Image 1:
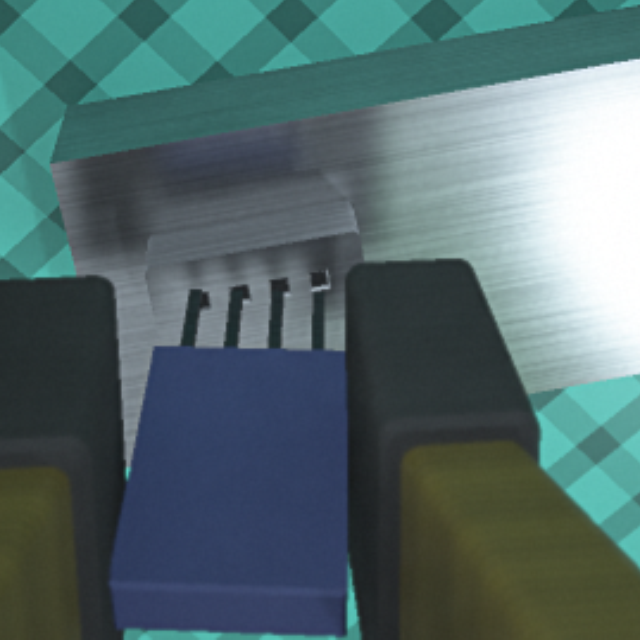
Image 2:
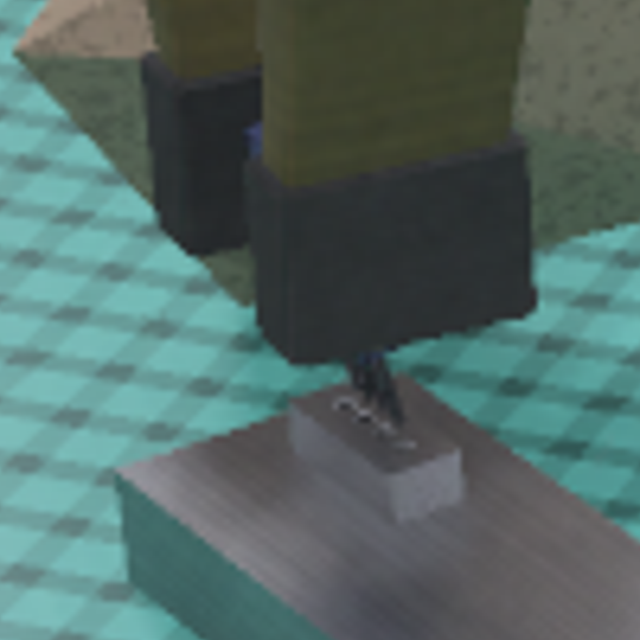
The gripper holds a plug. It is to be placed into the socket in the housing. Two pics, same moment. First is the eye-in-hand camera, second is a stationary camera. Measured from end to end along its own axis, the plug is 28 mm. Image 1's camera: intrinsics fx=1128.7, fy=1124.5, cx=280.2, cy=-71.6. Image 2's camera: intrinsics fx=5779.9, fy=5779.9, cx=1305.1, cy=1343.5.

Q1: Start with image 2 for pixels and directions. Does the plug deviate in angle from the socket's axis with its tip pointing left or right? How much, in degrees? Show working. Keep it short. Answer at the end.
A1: Tip at [379, 404]
10 mm back along its center line: [348, 312]
If it were straight, that would be at [370, 310]
The difference has a component of 21.7 px left
At about 10.61 px/mm, that's 21.7 / 10.61 = 2.0 mm
Its back end leans asin(2.0 / 10) = 12° that way, so its tip points right
=> right, 12°
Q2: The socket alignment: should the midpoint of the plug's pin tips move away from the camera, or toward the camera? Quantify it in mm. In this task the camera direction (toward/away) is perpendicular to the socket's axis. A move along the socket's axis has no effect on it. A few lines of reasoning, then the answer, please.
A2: Image 2: tip at [379, 404], socket at [373, 424]
Image 1: tip at [257, 295], socket at [259, 291]
Let g be the gap along the axis, d the offset away from image 2's camera, and s the offset to the right in image 2
s ≈ 0.7 mm
In image 2 it looks 1.9 mm out along the axis: 0.88 g + 0.47 d = 1.9
In image 1 it looks -0.2 mm across the axis (right is positive): -0.92 d + 0.4 s = -0.2
Solving: g = 1.9 mm, d = 0.5 mm
=> toward, 0.5 mm
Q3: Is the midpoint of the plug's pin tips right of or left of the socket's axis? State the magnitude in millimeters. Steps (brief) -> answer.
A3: Tip at [379, 404], socket at [373, 424]
Gap along the axis ≈ 1.9 mm
Pushed straight in, it lands at [380, 421]
Its miss has a component of 7.4 px right
Scale that way ≈ 10.47 px/mm
Offset = 7.4 / 10.47 = 0.7 mm
=> right, 0.7 mm
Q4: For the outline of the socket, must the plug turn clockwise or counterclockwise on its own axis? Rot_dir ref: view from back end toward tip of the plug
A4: counterclockwise
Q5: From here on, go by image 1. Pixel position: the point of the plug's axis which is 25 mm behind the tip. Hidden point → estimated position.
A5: [232, 570]
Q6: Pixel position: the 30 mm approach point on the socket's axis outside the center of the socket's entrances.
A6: [281, 567]
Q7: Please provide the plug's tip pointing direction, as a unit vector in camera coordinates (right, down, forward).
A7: [0.05, -0.42, 0.90]
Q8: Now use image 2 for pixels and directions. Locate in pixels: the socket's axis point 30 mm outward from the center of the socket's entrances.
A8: [346, 138]
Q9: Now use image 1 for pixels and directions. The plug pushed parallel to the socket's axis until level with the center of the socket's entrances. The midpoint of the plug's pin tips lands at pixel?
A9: [256, 282]
